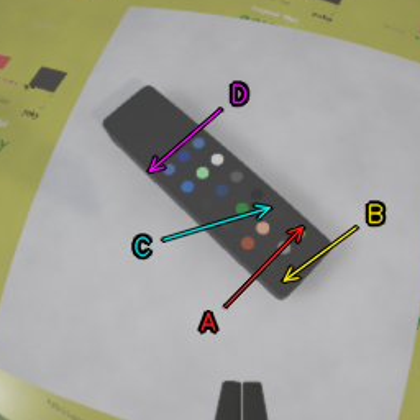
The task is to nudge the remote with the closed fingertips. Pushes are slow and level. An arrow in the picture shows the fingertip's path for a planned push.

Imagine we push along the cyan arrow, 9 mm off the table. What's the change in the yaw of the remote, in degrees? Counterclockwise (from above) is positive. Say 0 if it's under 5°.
28
